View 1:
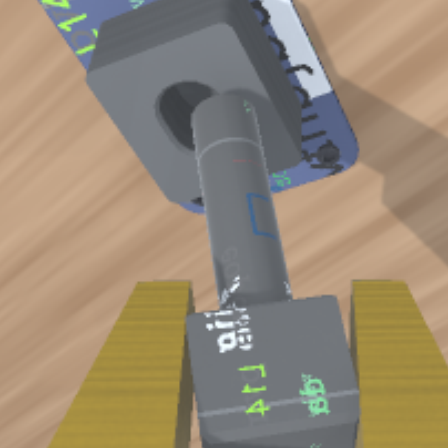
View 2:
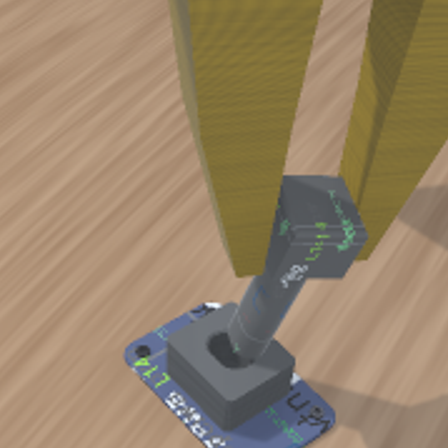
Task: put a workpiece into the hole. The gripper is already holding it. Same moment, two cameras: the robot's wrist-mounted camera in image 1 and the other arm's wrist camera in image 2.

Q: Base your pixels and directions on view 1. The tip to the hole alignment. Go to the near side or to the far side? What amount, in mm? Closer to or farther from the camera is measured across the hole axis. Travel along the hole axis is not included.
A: 1.7 mm to the far side
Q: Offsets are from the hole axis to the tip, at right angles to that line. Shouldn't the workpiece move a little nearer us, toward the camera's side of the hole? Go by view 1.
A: No
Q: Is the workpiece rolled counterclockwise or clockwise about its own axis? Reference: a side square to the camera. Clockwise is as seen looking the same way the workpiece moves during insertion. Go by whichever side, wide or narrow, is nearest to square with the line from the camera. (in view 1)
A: clockwise
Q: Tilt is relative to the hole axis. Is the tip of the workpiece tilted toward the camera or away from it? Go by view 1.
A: toward
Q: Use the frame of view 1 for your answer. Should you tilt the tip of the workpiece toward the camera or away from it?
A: away
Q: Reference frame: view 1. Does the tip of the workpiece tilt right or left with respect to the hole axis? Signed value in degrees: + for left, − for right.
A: 12.0
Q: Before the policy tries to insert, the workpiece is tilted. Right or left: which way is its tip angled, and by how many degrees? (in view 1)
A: Left, 12.0 degrees
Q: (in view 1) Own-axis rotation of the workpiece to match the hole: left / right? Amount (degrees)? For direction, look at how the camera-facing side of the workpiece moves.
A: 23.0° left
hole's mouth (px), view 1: x=197, y=121
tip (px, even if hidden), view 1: x=223, y=121
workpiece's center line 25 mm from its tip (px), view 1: x=246, y=250
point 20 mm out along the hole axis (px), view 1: x=185, y=206
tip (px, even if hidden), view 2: x=245, y=340
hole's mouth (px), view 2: x=231, y=349
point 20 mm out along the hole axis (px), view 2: x=236, y=298
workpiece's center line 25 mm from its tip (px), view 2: x=274, y=286
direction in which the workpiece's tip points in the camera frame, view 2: [-0.31, 0.50, 0.81]
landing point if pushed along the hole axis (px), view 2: x=244, y=343
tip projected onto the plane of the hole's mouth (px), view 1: x=224, y=116
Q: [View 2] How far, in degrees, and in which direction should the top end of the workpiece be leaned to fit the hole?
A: 13.3° to the left
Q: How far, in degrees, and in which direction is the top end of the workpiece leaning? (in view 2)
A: 13.3° to the right
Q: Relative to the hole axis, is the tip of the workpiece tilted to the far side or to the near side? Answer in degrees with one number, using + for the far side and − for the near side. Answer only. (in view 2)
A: 4.8
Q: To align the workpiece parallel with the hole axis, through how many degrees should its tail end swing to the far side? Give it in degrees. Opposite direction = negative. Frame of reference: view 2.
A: 4.8
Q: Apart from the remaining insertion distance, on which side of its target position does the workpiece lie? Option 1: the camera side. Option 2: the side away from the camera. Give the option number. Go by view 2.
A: 2
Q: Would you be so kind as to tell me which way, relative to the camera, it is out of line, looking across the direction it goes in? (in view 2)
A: Away from the camera
